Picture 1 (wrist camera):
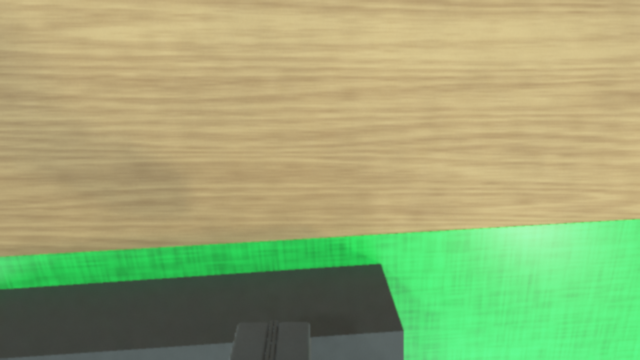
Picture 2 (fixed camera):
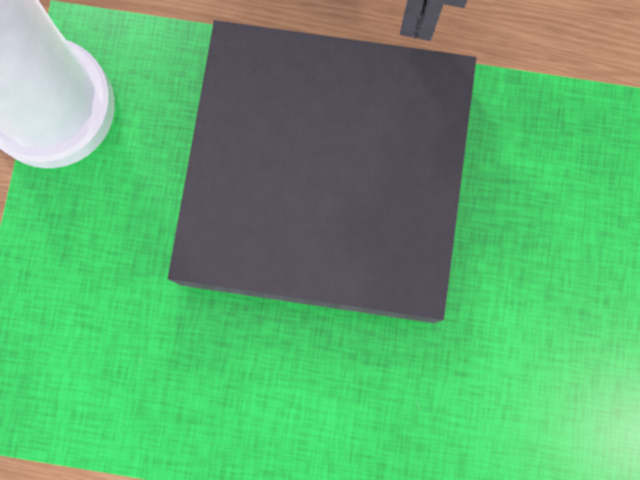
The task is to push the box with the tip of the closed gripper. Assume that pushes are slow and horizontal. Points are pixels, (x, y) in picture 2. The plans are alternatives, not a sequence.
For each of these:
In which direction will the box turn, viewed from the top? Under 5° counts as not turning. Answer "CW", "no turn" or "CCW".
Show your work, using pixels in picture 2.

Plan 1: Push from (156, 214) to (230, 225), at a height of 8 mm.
Center of mass: (325, 173)
Looking along the push, its line passes 42 mm right of the center of mass.
Pushing on the right turns it counterclockwise.
Answer: CCW

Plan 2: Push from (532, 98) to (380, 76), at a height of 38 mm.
Center of mass: (325, 173)
Looking along the push, its line passes 67 mm right of the center of mass.
Pushing on the right turns it counterclockwise.
Answer: CCW
